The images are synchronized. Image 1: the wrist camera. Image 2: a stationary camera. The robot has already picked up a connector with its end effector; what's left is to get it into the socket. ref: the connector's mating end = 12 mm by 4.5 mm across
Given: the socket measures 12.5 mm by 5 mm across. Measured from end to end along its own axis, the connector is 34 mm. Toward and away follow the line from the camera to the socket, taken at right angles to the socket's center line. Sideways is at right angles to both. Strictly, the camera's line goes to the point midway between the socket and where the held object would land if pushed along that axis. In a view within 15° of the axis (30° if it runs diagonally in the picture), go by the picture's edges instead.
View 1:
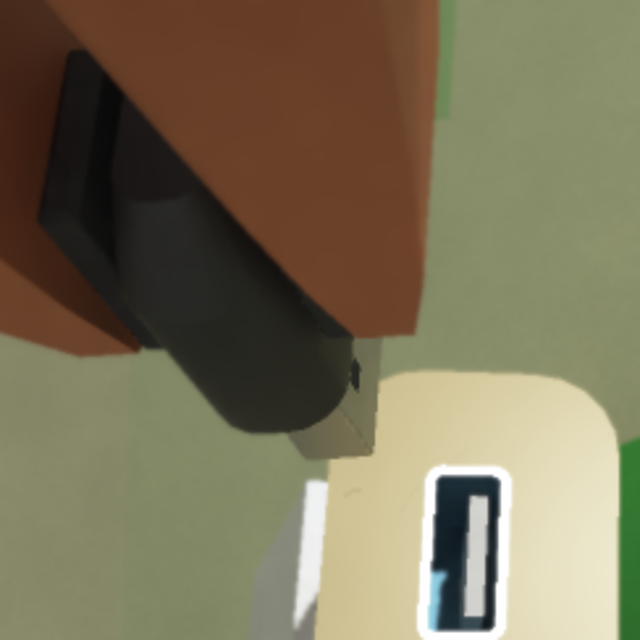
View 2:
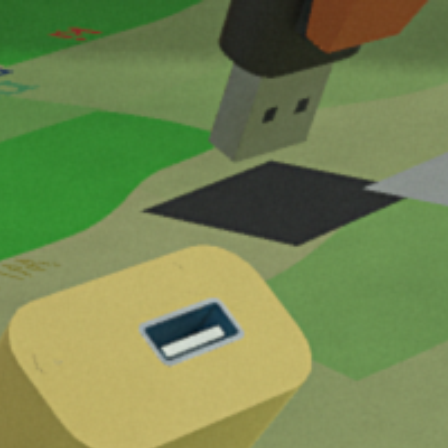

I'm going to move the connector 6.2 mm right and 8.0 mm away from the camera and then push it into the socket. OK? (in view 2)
No. That move goes the wrong way. Swing the connector's back end 13° right and 7° towards the camera, pivoting on its leading end. Shift the connector 6.2 mm right and 8.0 mm towards the camera. Then guide it straight in.
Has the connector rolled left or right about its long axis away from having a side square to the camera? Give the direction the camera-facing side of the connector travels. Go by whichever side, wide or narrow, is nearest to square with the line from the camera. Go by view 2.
Left
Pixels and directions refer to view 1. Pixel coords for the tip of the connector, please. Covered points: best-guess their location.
(346, 375)
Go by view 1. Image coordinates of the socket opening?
(465, 552)
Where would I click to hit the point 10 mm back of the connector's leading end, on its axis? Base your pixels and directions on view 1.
(303, 309)
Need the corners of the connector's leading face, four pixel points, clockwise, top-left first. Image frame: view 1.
(320, 297), (387, 293), (374, 457), (304, 462)
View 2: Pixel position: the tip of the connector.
(257, 142)
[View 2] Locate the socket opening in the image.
(192, 331)
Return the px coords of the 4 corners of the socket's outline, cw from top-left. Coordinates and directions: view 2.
(142, 329), (216, 301), (240, 333), (166, 362)
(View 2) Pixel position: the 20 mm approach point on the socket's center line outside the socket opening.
(268, 224)
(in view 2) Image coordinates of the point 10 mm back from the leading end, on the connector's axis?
(283, 64)
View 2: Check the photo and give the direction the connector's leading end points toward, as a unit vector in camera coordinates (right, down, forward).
[-0.30, 0.67, 0.68]
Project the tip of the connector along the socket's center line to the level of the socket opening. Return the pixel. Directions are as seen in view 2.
(175, 262)
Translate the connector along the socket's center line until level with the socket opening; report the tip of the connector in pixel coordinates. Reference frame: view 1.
(345, 492)
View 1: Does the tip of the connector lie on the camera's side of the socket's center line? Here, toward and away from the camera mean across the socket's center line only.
No
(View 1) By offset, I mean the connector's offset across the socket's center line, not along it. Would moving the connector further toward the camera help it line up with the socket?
Yes
